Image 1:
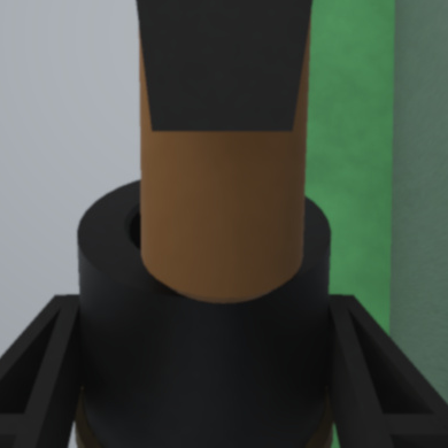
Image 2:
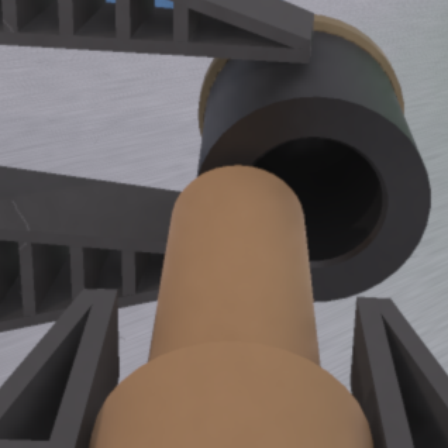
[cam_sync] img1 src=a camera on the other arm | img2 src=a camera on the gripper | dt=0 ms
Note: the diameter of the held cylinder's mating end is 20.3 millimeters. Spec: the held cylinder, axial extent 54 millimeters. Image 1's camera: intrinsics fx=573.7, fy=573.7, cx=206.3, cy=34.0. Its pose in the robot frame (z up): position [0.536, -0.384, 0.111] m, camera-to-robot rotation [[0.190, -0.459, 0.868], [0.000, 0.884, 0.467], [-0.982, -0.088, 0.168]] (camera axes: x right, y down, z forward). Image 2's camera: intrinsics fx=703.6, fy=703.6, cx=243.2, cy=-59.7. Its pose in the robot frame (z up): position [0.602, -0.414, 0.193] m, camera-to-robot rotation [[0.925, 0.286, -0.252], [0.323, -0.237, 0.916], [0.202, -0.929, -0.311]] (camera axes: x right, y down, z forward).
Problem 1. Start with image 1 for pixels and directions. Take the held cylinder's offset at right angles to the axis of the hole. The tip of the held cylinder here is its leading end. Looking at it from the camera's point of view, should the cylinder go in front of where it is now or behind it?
behind
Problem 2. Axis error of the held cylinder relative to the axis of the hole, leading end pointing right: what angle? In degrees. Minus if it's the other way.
0
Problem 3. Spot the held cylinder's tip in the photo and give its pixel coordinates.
(221, 263)
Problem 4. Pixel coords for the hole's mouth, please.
(204, 220)
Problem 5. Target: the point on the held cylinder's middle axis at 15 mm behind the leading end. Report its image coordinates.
(222, 151)
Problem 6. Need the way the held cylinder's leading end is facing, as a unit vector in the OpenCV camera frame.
[-0.01, 0.99, 0.16]
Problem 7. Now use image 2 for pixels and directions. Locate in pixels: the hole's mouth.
(312, 204)
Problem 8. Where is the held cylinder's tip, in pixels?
(237, 215)
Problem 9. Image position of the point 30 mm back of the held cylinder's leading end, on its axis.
(233, 383)
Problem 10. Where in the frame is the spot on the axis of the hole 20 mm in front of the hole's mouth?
(324, 301)
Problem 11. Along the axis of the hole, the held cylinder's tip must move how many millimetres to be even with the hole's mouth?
0.2 mm
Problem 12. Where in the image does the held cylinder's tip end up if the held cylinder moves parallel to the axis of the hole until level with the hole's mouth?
(237, 214)
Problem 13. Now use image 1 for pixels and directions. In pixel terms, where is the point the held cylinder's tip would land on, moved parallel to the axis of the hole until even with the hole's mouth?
(221, 264)
